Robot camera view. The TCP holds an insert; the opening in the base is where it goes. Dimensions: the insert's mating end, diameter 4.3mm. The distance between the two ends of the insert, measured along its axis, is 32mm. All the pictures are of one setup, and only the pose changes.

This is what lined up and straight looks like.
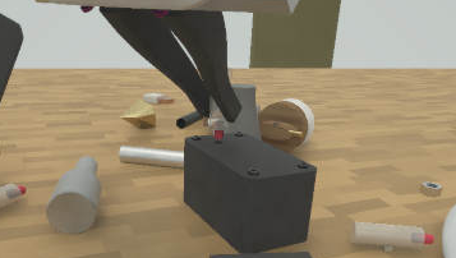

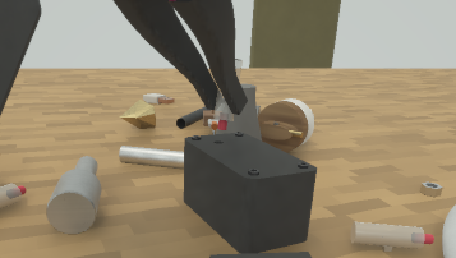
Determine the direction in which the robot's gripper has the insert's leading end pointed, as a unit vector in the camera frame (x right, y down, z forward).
[-0.15, 0.96, 0.24]

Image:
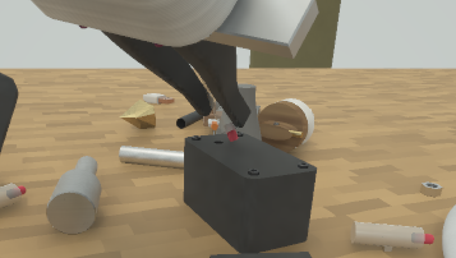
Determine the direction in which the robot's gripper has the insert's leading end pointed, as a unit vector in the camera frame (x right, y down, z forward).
[0.35, 0.91, 0.22]

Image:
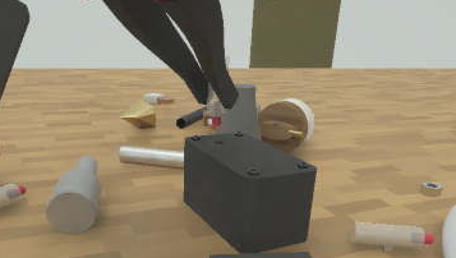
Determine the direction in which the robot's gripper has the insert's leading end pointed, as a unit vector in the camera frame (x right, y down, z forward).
[-0.05, 0.92, 0.39]

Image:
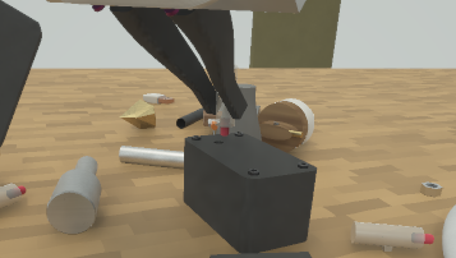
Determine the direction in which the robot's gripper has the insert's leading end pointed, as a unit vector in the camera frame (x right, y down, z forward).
[-0.05, 0.92, 0.39]

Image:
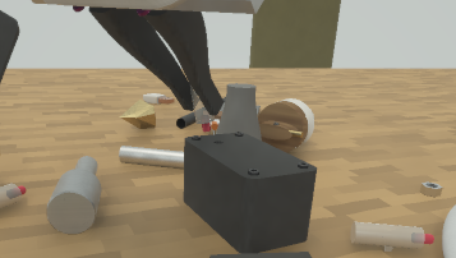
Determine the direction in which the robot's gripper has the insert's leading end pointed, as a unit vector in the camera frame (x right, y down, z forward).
[0.15, 0.92, 0.37]

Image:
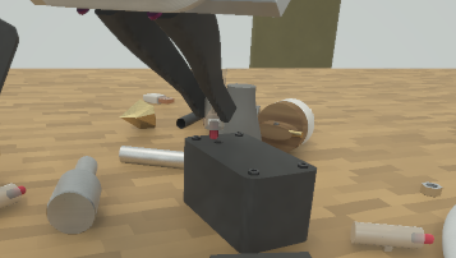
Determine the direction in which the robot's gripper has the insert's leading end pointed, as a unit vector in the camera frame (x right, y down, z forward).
[-0.05, 0.92, 0.39]

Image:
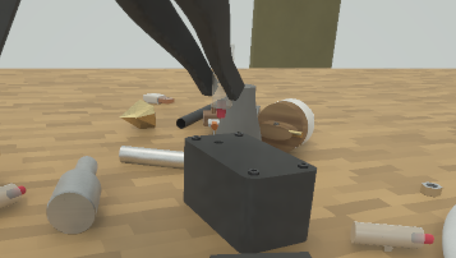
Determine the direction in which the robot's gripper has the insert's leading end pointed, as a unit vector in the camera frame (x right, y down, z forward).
[-0.05, 0.92, 0.39]
